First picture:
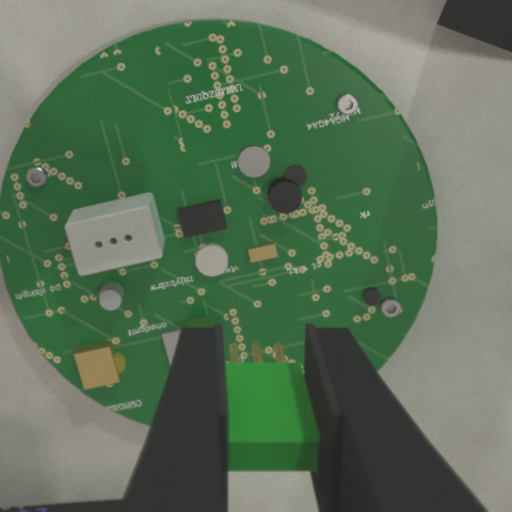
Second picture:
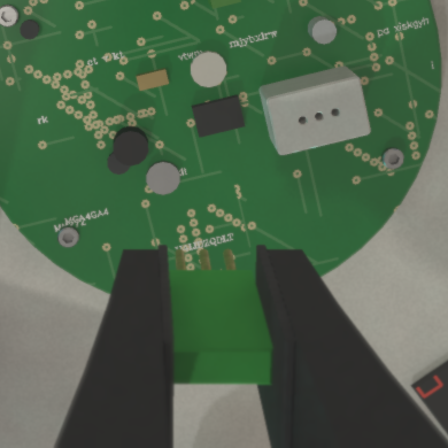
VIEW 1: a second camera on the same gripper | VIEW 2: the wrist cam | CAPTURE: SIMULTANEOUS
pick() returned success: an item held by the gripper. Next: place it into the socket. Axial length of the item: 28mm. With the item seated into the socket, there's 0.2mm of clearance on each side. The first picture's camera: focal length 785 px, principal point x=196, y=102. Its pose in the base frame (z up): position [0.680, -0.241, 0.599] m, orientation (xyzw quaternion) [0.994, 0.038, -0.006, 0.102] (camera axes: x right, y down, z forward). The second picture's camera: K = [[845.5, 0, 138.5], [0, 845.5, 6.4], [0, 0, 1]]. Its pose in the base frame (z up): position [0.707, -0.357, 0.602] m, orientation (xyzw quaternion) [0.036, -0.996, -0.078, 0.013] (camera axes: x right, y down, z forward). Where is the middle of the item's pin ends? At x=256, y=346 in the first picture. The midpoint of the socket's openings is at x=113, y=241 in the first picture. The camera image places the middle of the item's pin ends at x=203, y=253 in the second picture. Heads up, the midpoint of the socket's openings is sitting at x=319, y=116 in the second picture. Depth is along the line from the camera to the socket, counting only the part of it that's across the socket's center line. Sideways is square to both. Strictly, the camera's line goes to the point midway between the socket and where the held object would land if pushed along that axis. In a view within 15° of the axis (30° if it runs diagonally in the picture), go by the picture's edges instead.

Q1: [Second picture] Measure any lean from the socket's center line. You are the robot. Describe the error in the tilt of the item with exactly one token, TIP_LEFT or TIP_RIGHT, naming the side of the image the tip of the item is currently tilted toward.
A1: TIP_RIGHT
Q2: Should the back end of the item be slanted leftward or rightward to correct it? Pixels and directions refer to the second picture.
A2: It should be slanted rightward.
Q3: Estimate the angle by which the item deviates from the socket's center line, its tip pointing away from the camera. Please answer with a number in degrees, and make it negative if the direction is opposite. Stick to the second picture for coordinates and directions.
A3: -1
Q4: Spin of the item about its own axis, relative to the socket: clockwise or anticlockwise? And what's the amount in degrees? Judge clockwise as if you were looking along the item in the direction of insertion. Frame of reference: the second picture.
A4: Clockwise, 14 degrees
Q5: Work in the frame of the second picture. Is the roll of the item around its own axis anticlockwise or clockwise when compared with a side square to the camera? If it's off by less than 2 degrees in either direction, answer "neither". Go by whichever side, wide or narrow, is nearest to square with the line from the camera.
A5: Clockwise
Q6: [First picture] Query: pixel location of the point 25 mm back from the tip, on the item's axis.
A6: x=270, y=442
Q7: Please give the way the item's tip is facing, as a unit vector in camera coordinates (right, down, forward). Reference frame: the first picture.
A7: [0.00, -0.18, 0.98]
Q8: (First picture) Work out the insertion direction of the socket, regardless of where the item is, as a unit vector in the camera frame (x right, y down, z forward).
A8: [0.02, -0.20, 0.98]
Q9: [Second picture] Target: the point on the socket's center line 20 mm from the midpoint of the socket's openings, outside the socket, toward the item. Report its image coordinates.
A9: x=344, y=147
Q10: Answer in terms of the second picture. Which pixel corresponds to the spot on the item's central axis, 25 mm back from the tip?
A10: x=219, y=353
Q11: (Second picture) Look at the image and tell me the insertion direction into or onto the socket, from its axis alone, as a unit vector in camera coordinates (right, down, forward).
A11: [-0.02, -0.16, 0.99]
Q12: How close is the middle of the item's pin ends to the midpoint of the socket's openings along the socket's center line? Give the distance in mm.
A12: 54.3 mm
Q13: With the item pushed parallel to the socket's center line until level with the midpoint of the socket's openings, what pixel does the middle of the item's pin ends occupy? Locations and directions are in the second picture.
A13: x=178, y=138
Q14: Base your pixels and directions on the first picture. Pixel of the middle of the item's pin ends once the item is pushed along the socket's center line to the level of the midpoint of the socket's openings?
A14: x=242, y=224
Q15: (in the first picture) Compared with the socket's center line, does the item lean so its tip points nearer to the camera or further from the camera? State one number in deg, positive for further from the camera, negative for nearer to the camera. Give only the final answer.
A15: 1
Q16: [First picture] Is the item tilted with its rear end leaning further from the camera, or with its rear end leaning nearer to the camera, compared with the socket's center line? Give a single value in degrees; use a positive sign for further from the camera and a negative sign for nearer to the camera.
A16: -1
